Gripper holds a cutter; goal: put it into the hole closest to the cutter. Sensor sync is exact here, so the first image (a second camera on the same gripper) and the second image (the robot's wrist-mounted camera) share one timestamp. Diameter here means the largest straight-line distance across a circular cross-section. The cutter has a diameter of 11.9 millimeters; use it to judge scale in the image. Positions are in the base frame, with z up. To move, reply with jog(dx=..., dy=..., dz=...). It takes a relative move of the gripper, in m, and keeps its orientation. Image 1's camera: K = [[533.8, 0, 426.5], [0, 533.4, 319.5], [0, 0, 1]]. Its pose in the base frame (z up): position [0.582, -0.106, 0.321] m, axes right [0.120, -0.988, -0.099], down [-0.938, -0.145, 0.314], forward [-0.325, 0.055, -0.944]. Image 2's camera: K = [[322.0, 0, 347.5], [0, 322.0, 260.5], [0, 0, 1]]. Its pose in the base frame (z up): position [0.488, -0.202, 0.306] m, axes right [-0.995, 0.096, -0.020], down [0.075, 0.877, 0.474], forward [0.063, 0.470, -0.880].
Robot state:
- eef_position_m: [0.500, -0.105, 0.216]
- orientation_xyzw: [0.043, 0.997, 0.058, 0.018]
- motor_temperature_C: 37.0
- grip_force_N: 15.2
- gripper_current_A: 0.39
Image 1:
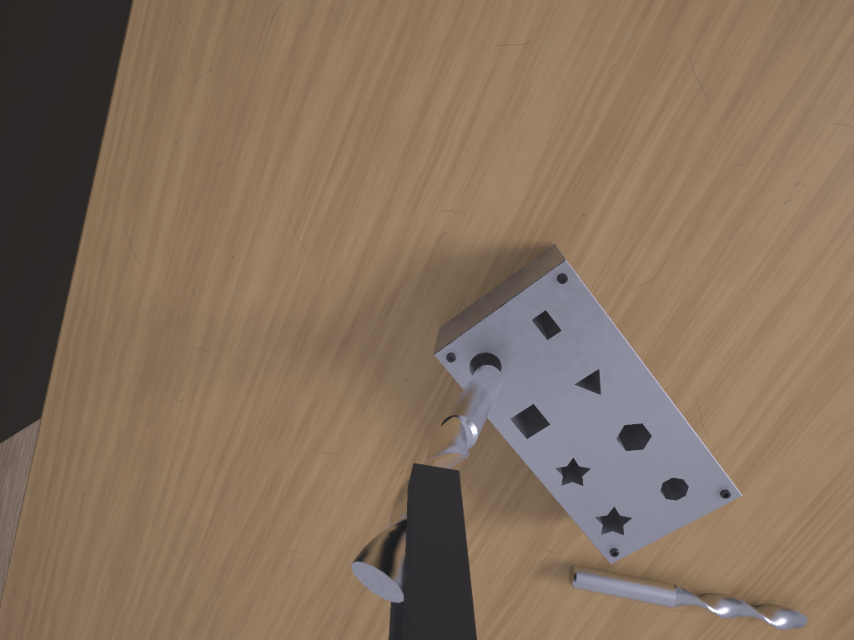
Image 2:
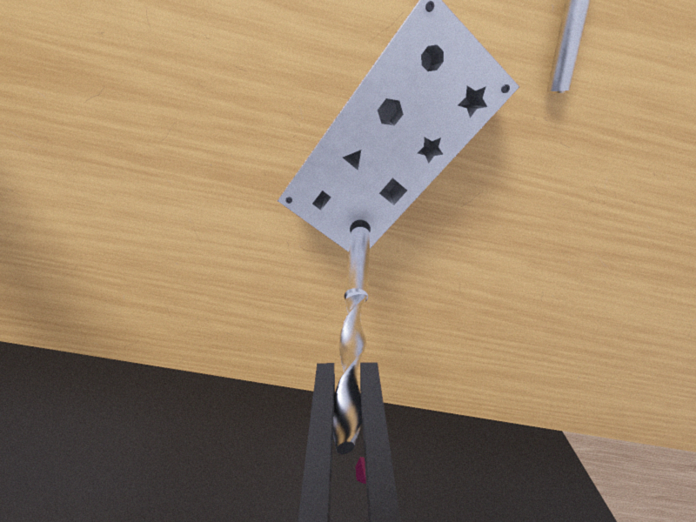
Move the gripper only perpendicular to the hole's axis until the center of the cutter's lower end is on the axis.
jog(dx=0.000, dy=0.001, dz=0.000)

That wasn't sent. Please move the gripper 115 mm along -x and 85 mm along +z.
jog(dx=-0.115, dy=0.000, dz=0.085)
